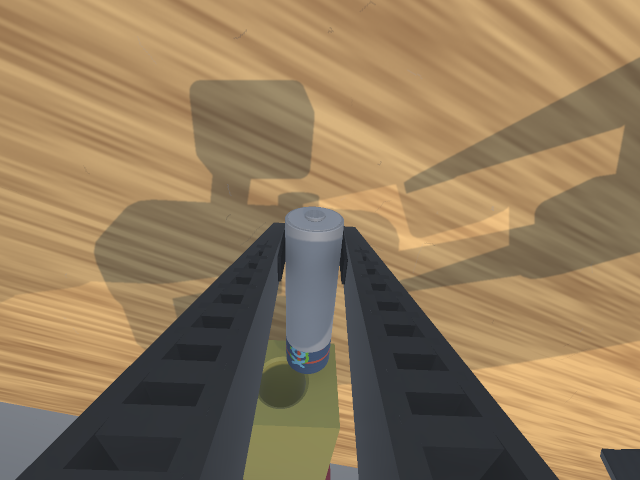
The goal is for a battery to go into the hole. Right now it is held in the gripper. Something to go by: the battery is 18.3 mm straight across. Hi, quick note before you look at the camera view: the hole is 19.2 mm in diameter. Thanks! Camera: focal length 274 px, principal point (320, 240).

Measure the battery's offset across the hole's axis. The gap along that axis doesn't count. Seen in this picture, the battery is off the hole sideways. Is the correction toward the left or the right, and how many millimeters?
Toward the left, 9.6 mm
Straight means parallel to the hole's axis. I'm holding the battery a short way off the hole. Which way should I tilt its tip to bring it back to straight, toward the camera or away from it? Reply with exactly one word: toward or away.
away
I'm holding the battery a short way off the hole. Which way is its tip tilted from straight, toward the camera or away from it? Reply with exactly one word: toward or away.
toward
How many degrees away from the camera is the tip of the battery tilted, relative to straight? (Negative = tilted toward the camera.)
-2°
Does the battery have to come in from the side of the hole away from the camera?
Yes
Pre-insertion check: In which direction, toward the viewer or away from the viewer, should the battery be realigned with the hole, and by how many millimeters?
Toward the viewer, 10.9 mm
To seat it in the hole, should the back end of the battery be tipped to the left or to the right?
right
